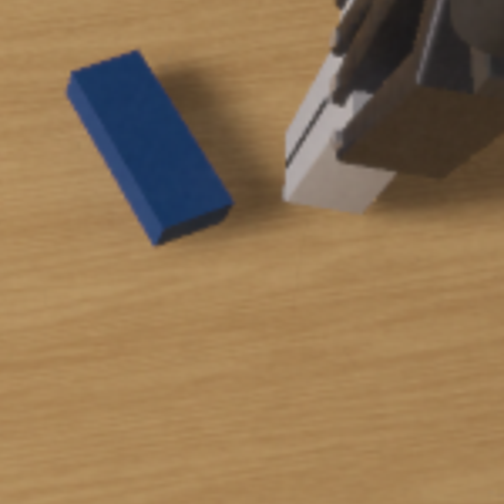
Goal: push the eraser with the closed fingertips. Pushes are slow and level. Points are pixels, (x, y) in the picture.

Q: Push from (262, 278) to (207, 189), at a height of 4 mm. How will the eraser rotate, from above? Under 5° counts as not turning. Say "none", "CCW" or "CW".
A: CCW
